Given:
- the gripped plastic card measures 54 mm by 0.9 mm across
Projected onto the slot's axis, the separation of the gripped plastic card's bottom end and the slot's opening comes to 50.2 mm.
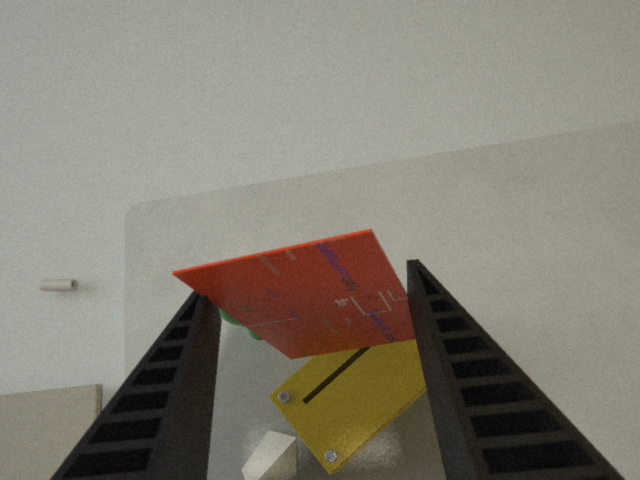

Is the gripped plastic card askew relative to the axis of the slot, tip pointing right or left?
right
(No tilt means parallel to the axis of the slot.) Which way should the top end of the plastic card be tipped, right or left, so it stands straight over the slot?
It should be tipped right.
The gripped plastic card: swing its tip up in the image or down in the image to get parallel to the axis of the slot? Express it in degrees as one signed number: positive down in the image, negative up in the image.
-6.1
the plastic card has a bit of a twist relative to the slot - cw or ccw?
cw
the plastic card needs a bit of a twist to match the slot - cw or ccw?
ccw
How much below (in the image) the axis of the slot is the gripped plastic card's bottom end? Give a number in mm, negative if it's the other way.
2.8
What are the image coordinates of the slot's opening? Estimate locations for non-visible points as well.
(350, 361)
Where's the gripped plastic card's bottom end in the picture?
(358, 347)
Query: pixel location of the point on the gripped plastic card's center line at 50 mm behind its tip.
(314, 301)
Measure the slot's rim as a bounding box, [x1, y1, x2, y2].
[301, 319, 396, 404]
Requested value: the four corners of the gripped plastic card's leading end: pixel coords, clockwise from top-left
(294, 356), (425, 335), (425, 337), (294, 359)
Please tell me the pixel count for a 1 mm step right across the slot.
2.2
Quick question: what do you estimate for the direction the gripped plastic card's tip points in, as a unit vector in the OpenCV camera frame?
[0.32, 0.44, 0.84]
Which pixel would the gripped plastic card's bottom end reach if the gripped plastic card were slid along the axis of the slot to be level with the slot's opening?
(363, 367)
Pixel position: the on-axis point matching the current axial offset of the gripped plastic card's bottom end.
(342, 340)
